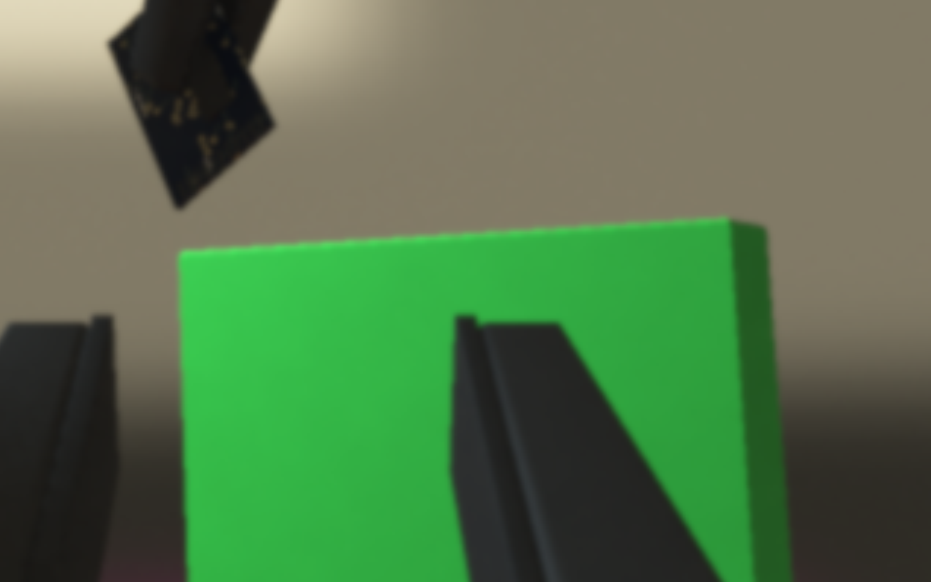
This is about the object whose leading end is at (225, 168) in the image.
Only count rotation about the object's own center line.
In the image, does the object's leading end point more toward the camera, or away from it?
Toward
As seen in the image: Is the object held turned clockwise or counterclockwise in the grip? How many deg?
15° clockwise
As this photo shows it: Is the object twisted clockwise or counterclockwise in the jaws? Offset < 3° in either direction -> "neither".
Clockwise
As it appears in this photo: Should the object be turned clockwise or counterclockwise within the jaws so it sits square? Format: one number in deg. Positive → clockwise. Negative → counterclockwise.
-15
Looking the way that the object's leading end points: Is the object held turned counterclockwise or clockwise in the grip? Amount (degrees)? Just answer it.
15° counterclockwise
